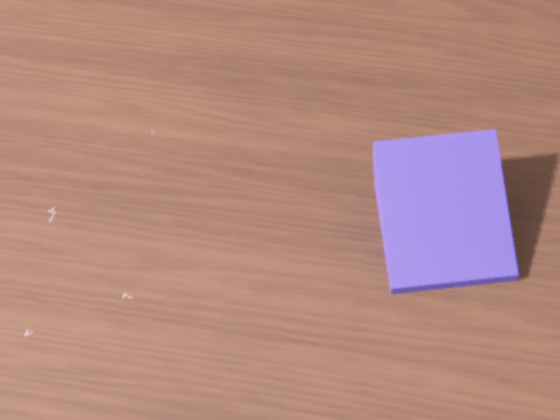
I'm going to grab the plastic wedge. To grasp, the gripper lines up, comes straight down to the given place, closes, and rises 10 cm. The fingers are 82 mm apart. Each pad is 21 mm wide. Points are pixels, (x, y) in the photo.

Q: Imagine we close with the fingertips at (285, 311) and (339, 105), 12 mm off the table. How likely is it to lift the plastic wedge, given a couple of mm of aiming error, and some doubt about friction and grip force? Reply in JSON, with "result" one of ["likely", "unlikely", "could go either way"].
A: {"result": "unlikely"}
